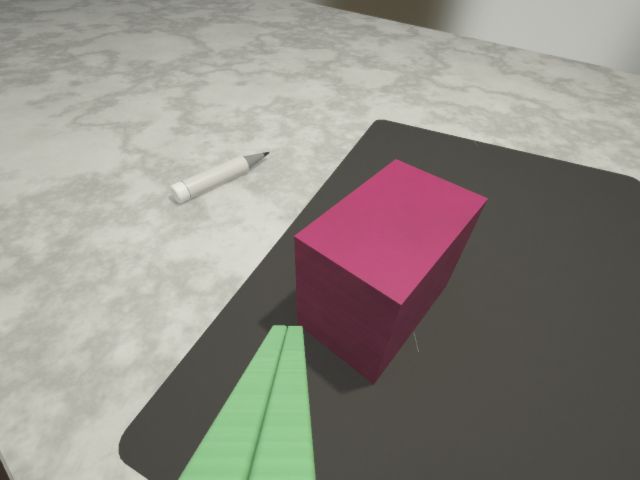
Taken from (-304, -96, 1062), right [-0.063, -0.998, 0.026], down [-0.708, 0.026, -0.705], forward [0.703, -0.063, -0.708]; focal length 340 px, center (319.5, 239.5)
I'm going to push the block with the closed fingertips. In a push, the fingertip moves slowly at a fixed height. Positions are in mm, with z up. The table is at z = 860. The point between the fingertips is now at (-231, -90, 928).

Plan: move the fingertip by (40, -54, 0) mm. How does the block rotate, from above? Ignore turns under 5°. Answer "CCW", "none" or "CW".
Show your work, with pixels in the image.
The push goes from (287, 340) to (391, 265).
In the image, it goes mostly right.
The center of mass is at (385, 266). Projected to the push's height, it's at (392, 236).
The push's line passes below the center of mass.
Pushing right, below the center of mass, turns it counterclockwise.
Answer: CCW

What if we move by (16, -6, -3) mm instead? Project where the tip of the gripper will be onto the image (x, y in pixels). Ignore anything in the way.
(299, 311)

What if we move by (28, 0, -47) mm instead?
(291, 336)

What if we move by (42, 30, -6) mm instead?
(231, 275)

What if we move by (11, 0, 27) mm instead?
(284, 281)

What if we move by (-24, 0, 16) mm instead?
(285, 382)

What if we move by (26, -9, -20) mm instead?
(305, 313)

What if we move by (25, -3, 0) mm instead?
(294, 292)

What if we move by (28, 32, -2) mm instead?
(222, 293)
